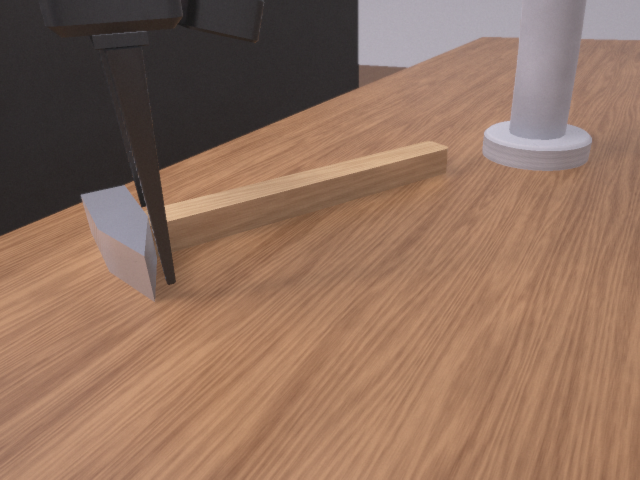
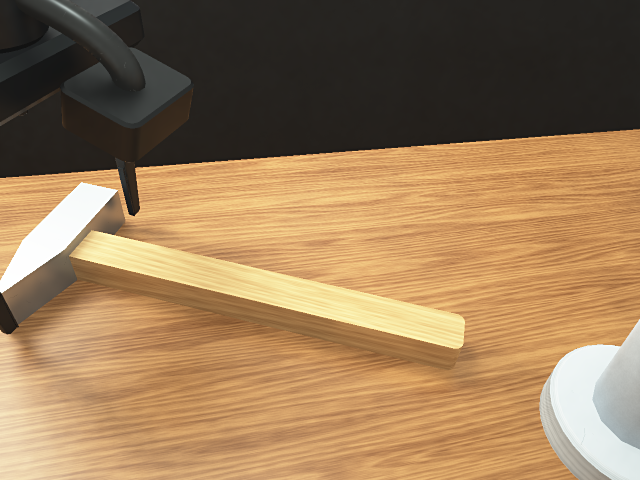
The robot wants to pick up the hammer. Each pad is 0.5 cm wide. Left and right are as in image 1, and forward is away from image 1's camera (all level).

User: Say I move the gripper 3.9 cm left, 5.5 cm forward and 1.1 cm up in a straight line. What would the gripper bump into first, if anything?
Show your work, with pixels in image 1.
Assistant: Path of the gripper's tip: (155, 237) to (120, 190)
Height above the table: 1.1 cm to 2.2 cm
After 2.1 cm, a finger hits the hammer at (145, 238).
Answer: The hammer
